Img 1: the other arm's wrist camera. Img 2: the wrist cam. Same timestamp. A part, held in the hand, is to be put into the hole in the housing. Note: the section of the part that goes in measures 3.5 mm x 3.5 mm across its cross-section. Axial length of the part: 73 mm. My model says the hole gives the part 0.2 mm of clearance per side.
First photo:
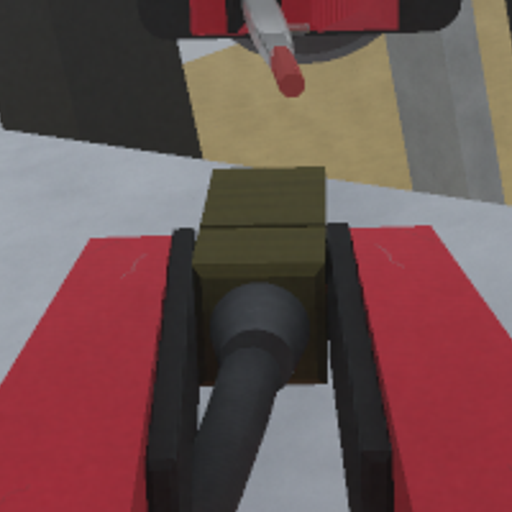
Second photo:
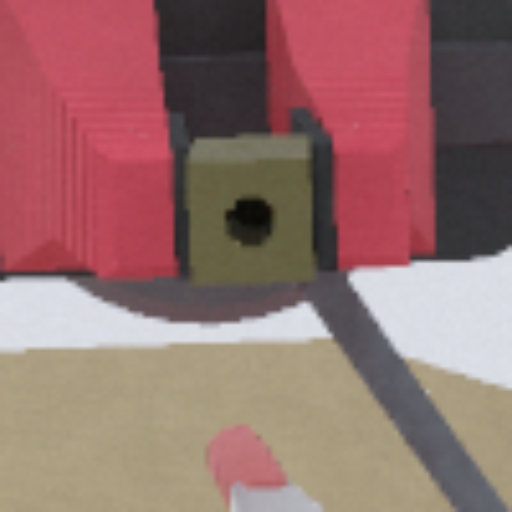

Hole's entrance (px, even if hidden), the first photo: [270, 220]
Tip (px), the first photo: [292, 85]
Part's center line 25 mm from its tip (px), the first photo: [275, 44]
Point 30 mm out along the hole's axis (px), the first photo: [280, 126]
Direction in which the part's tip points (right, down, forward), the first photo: [0.10, 0.28, -0.96]
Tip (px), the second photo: [236, 453]
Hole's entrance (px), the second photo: [250, 222]
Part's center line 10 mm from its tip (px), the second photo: [255, 486]
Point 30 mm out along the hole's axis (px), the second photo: [245, 268]
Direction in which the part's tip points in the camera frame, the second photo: [-0.13, -0.21, 0.97]
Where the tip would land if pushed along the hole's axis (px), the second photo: [250, 296]
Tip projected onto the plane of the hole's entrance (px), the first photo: [275, 283]

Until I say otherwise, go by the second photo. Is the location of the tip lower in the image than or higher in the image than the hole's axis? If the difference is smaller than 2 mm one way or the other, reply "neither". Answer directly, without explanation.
Lower

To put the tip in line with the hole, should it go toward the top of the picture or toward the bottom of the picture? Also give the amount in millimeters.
6.2 mm up

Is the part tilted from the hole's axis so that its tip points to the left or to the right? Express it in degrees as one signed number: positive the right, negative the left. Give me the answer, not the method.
-7.2

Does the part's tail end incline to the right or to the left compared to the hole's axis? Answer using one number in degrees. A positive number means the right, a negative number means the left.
7.2
